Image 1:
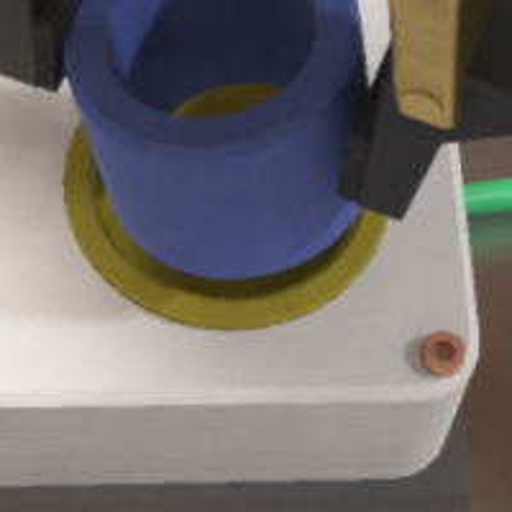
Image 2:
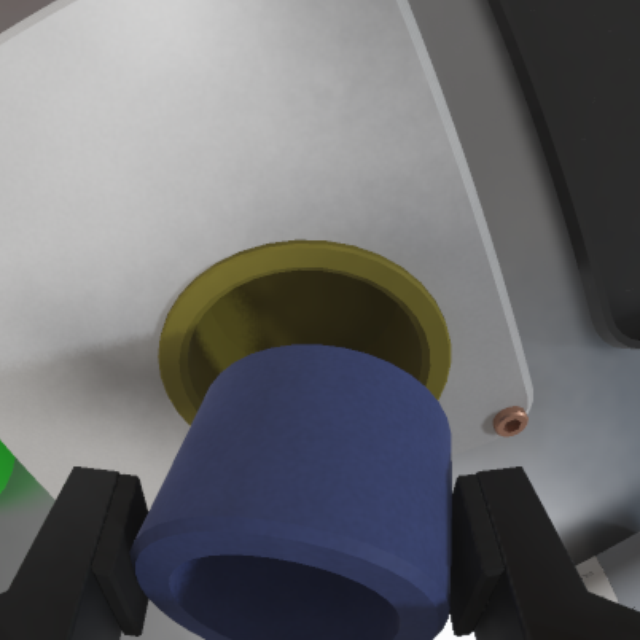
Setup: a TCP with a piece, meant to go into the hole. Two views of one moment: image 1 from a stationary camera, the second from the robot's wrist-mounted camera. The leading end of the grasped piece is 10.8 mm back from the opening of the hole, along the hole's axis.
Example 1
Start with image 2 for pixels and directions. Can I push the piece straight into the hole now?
No. Tilt the piece's tail end 11° right, pivoting on its leading end. Shift the piece 2.3 mm left and 3.3 mm to the near side. Then push it straight in.
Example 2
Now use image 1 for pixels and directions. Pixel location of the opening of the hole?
(229, 177)
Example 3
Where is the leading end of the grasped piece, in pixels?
(241, 161)
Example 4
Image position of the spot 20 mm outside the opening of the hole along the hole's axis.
(236, 96)
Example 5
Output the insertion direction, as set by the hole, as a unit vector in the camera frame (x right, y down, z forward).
[-0.09, 0.51, 0.85]
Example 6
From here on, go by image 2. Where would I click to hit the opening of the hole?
(305, 375)
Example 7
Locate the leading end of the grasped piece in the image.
(323, 442)
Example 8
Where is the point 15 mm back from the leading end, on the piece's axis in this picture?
(303, 528)
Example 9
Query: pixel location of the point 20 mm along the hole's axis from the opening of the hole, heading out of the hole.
(306, 477)
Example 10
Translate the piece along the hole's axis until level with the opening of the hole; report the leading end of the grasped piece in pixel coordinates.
(321, 391)
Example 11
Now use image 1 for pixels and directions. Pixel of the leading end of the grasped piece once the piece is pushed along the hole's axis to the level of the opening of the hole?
(237, 202)
